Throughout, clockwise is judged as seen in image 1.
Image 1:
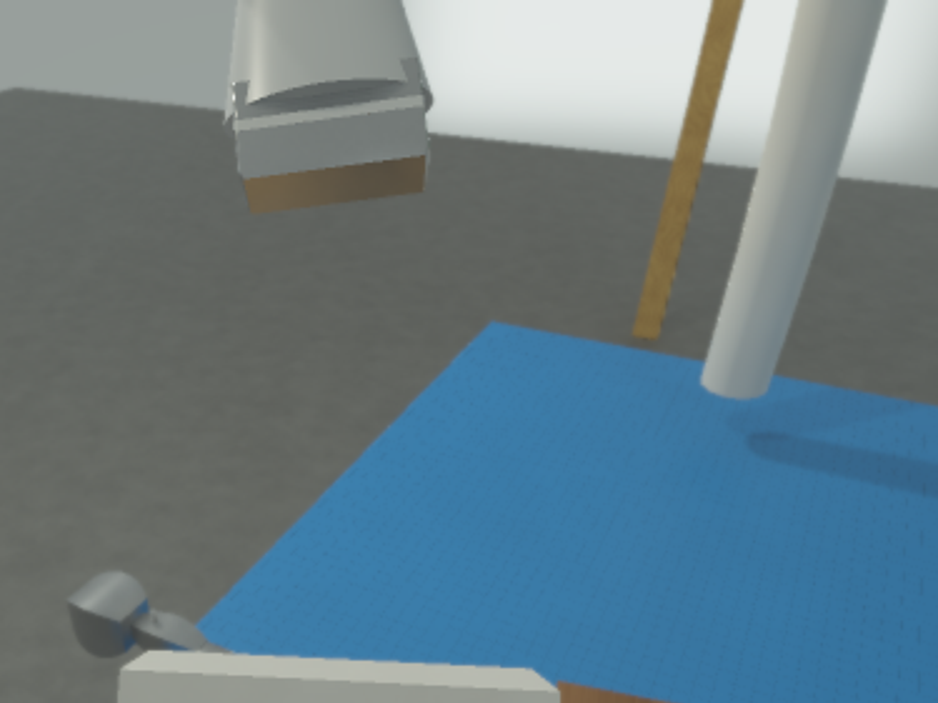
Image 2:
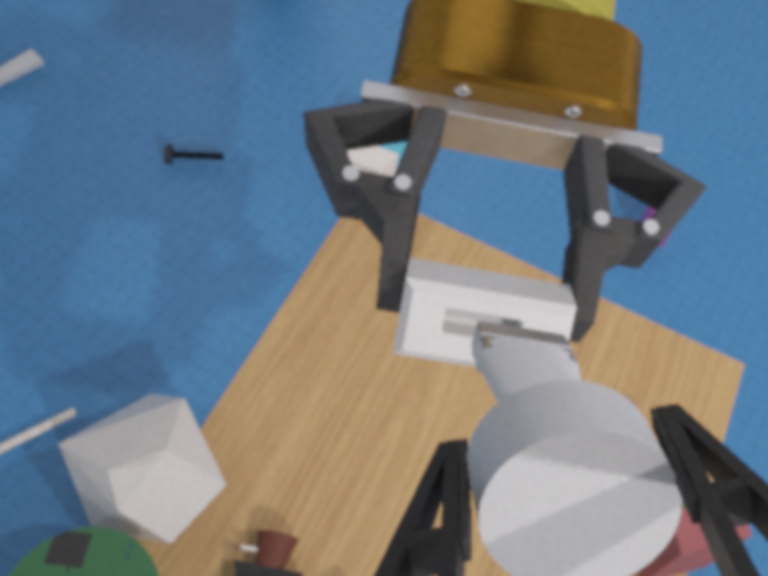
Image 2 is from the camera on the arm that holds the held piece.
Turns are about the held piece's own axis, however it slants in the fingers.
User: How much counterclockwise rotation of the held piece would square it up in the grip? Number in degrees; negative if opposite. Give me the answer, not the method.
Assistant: -23

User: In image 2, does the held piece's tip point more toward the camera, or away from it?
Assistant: Away

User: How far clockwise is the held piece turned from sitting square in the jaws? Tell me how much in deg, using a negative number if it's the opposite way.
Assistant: -23
